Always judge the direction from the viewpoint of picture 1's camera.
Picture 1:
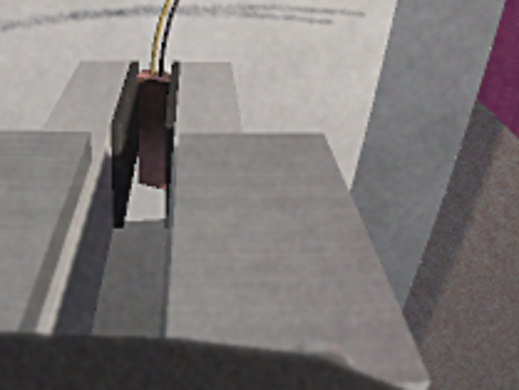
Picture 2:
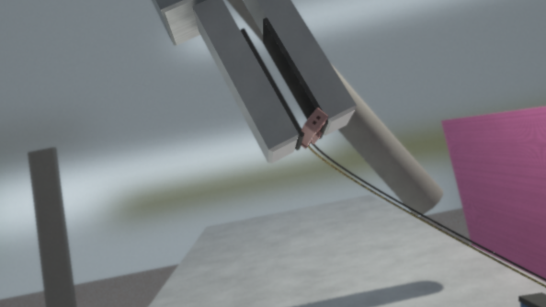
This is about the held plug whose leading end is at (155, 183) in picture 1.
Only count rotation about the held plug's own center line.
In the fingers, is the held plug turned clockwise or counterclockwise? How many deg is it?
Clockwise, 23 deg
